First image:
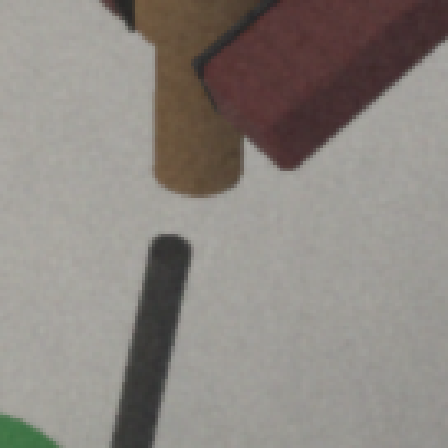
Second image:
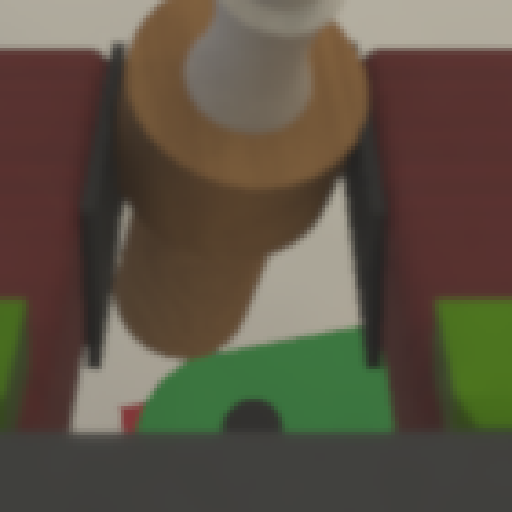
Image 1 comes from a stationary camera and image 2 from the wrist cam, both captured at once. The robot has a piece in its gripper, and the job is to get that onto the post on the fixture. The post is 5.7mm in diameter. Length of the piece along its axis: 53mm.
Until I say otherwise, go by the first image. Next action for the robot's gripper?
Tilt the piece's back end 8.2° right and 10.9° toward the camera, pivoting on its leading end. Shift the piece 1.4 mm left and 5.3 mm away from the camera. Then push it straight on.
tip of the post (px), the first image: [171, 249]
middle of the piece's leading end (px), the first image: [197, 173]
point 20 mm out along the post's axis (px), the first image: [192, 140]
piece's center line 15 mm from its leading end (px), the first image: [200, 72]
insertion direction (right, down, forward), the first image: [-0.11, 0.70, 0.71]
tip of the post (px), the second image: [252, 428]
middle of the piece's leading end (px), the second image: [181, 294]
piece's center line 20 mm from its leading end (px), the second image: [219, 171]
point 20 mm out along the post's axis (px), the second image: [237, 324]
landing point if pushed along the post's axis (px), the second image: [201, 399]
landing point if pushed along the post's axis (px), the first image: [175, 281]

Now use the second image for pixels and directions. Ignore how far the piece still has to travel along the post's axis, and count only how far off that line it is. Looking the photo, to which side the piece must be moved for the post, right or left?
Right

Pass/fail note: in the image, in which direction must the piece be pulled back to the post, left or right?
Right

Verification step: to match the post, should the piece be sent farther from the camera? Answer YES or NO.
NO
